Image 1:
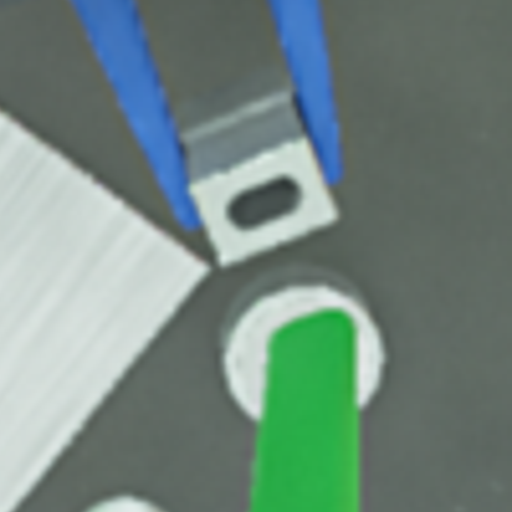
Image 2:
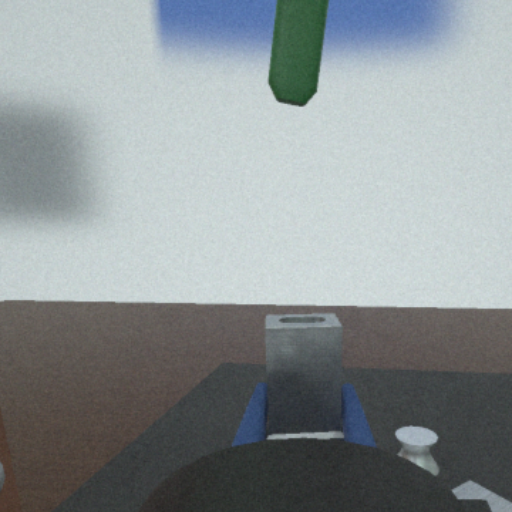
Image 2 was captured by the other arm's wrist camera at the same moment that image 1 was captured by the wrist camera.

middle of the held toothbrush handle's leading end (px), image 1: [312, 323]
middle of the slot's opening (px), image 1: [264, 203]
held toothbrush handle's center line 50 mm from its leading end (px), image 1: [303, 505]
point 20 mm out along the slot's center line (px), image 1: [272, 234]
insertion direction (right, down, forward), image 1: [-0.09, -0.47, 0.88]
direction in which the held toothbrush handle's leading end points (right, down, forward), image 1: [0.03, -0.58, 0.82]
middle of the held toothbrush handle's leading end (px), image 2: [290, 102]
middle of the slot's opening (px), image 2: [302, 319]
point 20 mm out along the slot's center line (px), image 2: [301, 256]
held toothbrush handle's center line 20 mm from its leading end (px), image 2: [300, 22]
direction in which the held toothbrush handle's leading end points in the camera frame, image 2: [-0.14, 0.97, 0.21]
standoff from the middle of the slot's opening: 0.0623 m
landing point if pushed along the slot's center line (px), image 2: [294, 318]
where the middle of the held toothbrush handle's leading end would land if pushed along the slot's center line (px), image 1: [281, 211]

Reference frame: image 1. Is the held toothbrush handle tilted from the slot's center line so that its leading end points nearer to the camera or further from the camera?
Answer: nearer

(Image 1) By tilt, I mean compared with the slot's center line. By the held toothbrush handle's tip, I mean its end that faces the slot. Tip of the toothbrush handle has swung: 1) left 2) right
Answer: 2

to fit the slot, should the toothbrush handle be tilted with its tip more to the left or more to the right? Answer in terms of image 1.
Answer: left

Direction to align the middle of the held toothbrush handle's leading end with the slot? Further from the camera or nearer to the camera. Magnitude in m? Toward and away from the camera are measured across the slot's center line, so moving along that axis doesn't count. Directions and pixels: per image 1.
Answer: nearer, 0.0023 m

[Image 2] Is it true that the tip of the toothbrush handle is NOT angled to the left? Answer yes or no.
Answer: no

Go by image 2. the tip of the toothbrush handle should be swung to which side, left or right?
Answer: right
